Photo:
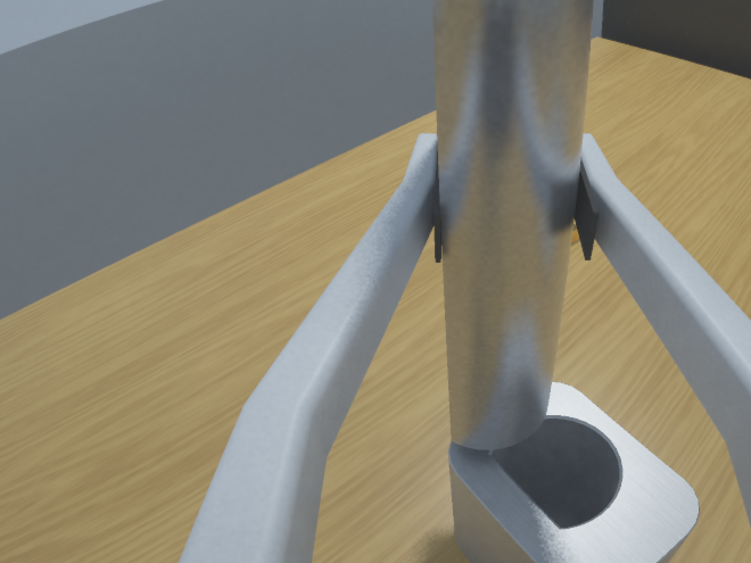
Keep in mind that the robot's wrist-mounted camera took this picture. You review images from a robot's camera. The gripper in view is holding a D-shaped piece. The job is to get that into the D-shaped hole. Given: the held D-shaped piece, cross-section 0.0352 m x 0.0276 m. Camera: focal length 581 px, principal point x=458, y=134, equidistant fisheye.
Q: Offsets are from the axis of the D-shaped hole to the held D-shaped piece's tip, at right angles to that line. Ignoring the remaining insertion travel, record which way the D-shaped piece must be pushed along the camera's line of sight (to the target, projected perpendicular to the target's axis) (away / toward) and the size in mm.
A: Toward, 19.8 mm
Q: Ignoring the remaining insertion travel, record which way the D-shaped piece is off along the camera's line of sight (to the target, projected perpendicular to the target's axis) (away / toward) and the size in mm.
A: Away, 19.8 mm
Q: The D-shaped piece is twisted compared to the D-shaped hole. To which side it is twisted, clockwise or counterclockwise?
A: Clockwise
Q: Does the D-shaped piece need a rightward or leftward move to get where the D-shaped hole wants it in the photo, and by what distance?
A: Rightward, 20.5 mm
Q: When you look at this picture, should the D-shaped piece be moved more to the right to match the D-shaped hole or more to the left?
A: right
